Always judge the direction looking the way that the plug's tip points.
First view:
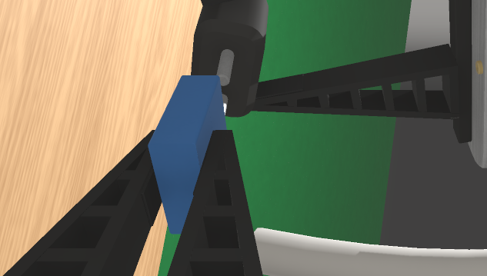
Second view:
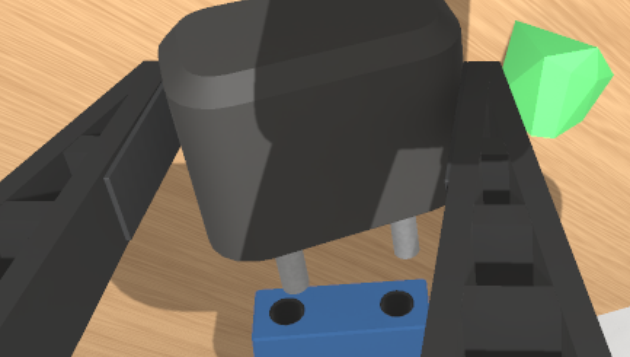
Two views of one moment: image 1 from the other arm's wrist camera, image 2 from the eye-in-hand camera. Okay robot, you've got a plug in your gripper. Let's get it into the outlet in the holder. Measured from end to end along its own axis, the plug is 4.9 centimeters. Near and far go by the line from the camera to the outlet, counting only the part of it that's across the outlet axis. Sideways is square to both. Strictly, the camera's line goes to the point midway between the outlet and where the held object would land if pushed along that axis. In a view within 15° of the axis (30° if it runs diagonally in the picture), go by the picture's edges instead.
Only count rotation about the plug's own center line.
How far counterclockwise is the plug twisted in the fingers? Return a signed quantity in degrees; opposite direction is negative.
25
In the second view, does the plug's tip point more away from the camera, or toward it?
away
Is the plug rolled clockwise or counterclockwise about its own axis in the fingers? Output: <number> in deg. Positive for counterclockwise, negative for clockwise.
25
